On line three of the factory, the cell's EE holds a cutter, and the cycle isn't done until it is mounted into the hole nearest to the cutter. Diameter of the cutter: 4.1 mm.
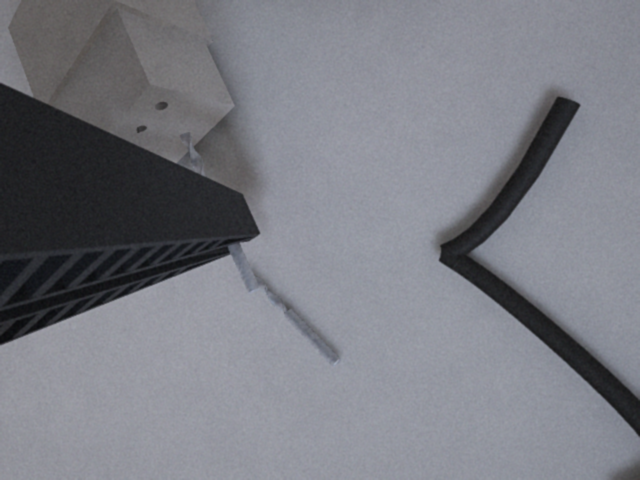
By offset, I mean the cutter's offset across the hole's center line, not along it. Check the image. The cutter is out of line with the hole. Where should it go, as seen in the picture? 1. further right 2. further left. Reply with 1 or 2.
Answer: 2
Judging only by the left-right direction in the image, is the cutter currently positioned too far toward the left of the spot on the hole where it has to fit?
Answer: No
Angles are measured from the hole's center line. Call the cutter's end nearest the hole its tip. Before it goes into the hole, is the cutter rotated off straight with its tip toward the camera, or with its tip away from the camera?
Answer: It's rotated with its tip toward the camera.
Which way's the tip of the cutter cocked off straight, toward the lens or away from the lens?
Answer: Toward
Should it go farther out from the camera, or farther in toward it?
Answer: Farther in toward the camera, 2.4 mm.
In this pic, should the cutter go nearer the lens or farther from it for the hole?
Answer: Nearer
